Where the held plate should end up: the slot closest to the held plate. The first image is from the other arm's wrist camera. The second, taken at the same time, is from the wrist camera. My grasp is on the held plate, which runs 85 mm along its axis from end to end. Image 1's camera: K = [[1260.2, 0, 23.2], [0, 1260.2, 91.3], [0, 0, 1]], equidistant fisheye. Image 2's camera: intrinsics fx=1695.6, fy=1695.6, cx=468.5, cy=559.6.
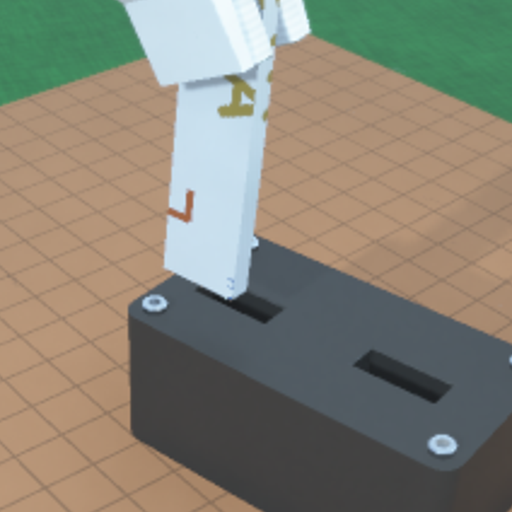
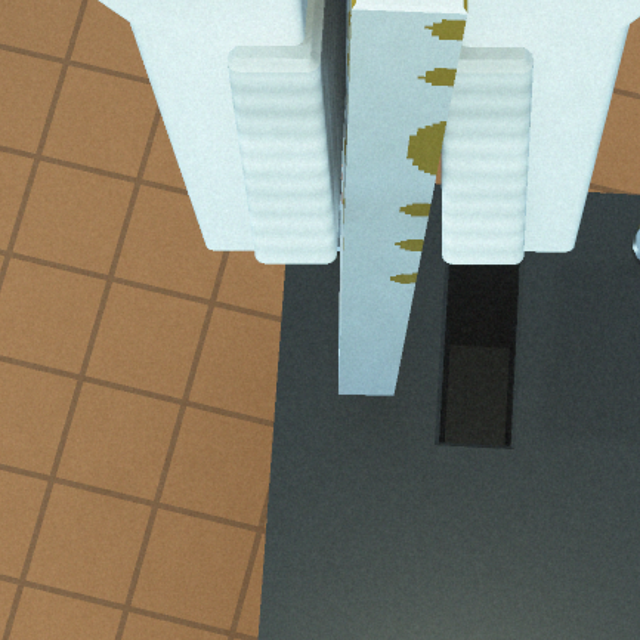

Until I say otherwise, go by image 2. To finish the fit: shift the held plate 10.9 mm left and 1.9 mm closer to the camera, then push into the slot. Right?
No. That move goes the wrong way. Swing the held plate's upper end 4.1° left and 3.1° farther from the camera, pivoting on its lower end. Turn it 2.9° clockwise, as seen from its upper end. Shift the held plate 10.9 mm right and 1.9 mm closer to the camera. Then slide it straight in.
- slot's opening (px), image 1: [238, 298]
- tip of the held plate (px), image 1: [204, 279]
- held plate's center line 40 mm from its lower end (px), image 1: [222, 107]
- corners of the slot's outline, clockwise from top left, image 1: [193, 288], [214, 274], [284, 307], [264, 322]
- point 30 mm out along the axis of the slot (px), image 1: [241, 179]
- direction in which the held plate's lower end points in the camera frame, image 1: [-0.02, 0.91, 0.41]
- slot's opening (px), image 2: [480, 347]
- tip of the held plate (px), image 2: [367, 302]
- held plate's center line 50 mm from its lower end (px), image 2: [385, 106]
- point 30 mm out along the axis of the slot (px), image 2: [486, 245]
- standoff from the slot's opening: 10.4 mm
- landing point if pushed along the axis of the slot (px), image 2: [372, 334]
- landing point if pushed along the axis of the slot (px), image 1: [204, 319]
